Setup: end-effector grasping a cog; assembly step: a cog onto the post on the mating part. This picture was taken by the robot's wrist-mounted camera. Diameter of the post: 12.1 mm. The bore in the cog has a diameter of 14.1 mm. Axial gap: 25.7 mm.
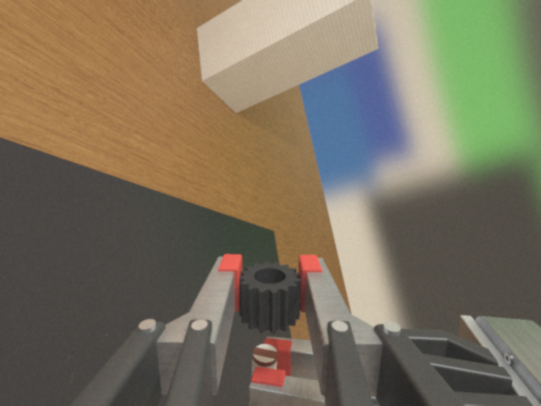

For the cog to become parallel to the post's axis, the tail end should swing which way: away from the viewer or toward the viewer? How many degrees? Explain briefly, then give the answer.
If it were straight, the cog would be seen about 56° from end-on
It's seen about 55° from end-on
Its tail end leans 56 - 55 = 1° toward the viewer, so its leading end points away from the viewer
=> 1 degree away
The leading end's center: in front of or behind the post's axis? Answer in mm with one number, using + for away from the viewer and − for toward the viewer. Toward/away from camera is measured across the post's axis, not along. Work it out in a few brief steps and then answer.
Leading end at [269, 313], post at [265, 352]
Gap along the axis ≈ 25.7 mm
Pushed straight on, it lands at [266, 361]
Its miss has a component of 8.3 px toward the viewer
Scale that way ≈ 1.54 px/mm
Offset = 8.3 / 1.54 = 5.4 mm
=> -5.4
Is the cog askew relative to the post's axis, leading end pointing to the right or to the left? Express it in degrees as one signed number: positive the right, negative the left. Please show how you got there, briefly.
Leading end at [269, 313]
10 mm back along its center line: [269, 293]
If it were straight, that would be at [271, 293]
The difference has a component of 1.3 px to the left
At about 2.24 px/mm, that's 1.3 / 2.24 = 0.6 mm
Its tail end leans asin(0.6 / 10) = 3° that way, so its leading end points to the right
=> 3
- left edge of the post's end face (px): [253, 351]
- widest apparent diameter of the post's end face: 24 px
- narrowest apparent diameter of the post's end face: 18 px
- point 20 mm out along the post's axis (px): [267, 317]
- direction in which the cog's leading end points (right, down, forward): [-0.01, 0.97, 0.25]
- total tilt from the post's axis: 3 degrees
